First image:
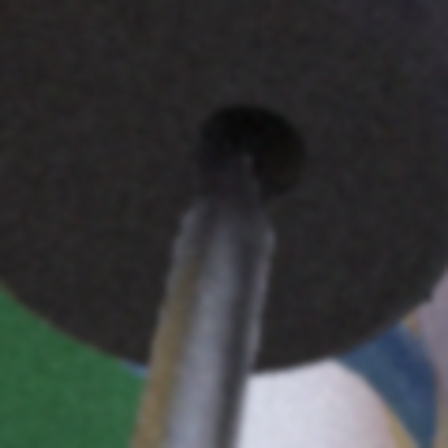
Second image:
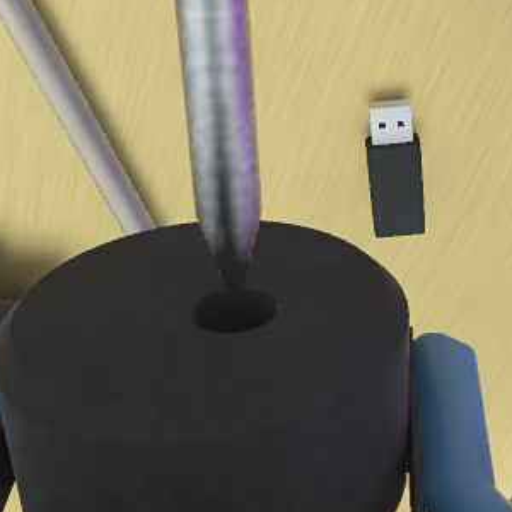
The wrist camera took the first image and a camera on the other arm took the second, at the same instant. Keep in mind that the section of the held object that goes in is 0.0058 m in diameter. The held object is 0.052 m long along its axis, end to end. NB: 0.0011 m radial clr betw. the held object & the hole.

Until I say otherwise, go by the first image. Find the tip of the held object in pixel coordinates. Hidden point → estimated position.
(241, 158)
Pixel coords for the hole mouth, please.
(249, 154)
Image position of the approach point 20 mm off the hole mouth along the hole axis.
(213, 343)
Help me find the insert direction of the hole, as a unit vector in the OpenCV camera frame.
[0.01, -0.59, 0.81]
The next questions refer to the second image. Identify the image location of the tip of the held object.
(236, 299)
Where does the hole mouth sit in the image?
(234, 309)
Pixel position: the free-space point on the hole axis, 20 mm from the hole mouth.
(216, 94)
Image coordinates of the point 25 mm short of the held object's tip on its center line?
(213, 21)
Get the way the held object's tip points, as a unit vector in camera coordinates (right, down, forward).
[0.02, 0.93, 0.36]
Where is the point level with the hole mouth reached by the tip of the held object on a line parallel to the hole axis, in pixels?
(236, 307)
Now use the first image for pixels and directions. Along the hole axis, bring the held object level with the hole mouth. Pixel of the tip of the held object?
(242, 151)
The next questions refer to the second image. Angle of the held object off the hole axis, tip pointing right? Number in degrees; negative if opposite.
0
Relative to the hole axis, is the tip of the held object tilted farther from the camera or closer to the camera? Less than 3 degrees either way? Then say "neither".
neither
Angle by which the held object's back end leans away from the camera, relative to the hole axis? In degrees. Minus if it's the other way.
0
